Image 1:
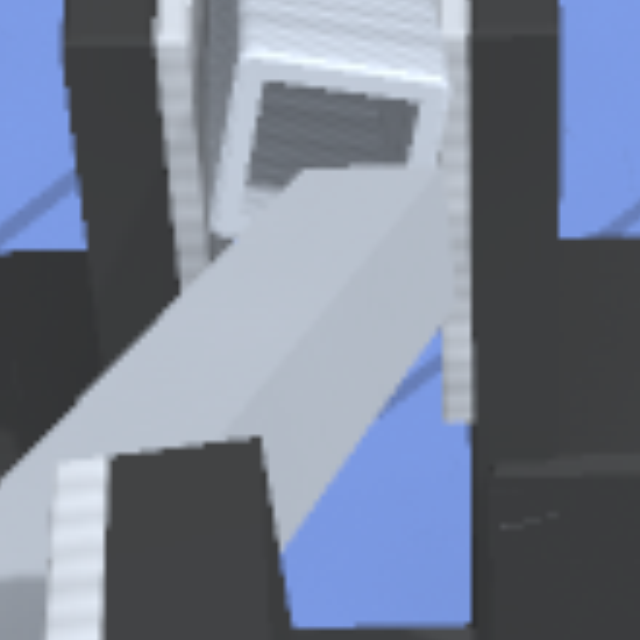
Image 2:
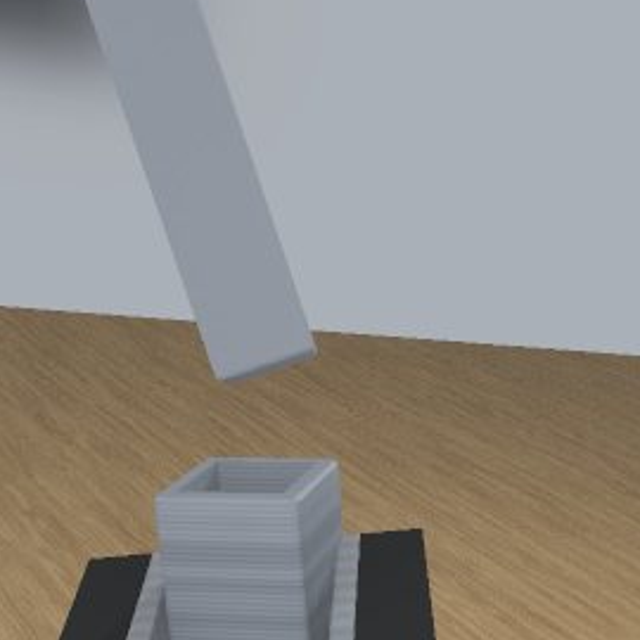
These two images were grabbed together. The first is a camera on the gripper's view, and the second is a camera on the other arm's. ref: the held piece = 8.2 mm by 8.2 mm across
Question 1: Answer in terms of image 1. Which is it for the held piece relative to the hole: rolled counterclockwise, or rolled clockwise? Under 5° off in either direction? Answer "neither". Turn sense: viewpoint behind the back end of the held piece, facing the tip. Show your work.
Across its tip, its midline runs from [311, 236] to [450, 232]
Matched to the hole, that would run from [312, 216] to [449, 253]
So it's rolled about 17° counterclockwise
Final answer: Counterclockwise

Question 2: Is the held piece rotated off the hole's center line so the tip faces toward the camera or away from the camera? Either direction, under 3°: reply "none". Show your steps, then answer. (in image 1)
Tip at [380, 234]
30 mm back along its center line: [238, 408]
If it were straight, that would be at [411, 532]
The difference has a component of 118.3 px toward the camera
At about 16.94 px/mm, that's 118.3 / 16.94 = 7.0 mm
Its back end leans asin(7.0 / 30) = 13° that way, so its tip points away from the camera
Final answer: Away

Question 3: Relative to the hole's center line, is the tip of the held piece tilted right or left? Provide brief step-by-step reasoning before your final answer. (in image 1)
Tip at [380, 234]
30 mm back along its center line: [238, 408]
If it were straight, that would be at [411, 532]
The difference has a component of 160.4 px left
At about 20.36 px/mm, that's 160.4 / 20.36 = 7.9 mm
Its back end leans asin(7.9 / 30) = 15° that way, so its tip points right
Final answer: Right
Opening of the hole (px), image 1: [329, 160]
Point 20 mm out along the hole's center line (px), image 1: [342, 334]
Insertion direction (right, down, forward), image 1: [-0.07, -0.55, 0.83]
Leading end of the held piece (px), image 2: [269, 368]
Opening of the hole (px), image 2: [248, 476]
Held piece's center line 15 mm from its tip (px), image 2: [210, 196]
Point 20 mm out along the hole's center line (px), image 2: [226, 241]
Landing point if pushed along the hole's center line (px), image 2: [279, 475]
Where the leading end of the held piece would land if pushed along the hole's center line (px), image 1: [373, 157]
